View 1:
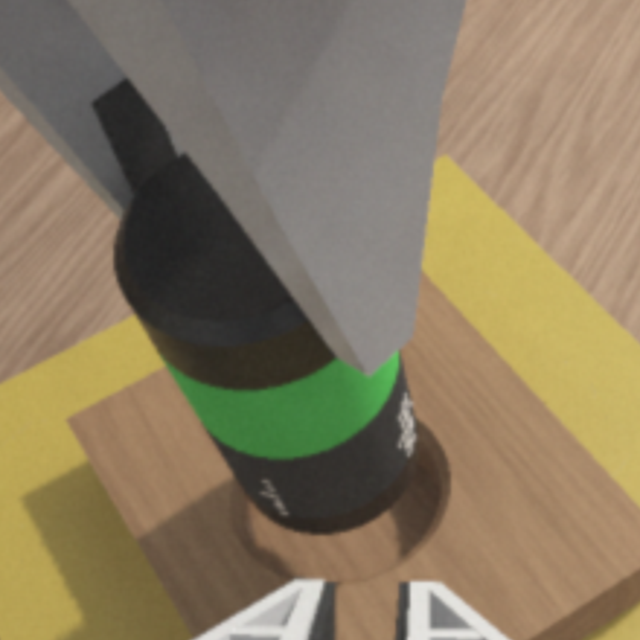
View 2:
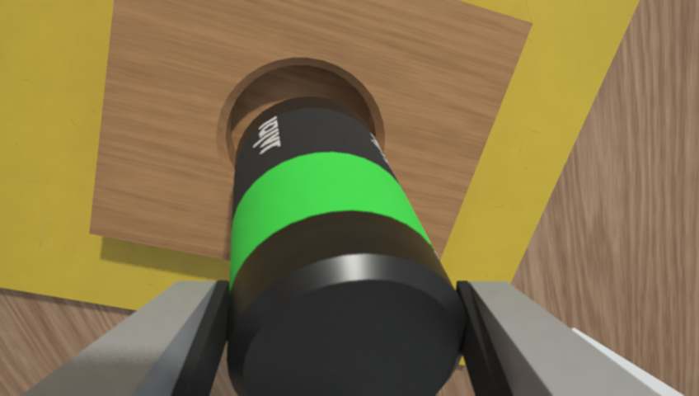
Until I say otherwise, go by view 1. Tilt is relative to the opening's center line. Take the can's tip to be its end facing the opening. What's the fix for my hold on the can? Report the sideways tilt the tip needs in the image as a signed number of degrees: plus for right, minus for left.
-3°
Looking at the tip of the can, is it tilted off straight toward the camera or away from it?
Away
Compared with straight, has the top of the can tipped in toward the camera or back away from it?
It has tipped 7 degrees in toward the camera.
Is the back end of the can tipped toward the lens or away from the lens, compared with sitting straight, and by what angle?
Toward the lens, 7°
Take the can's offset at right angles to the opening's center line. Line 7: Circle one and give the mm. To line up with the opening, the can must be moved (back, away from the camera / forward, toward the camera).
Back, away from the camera, 1.2 mm
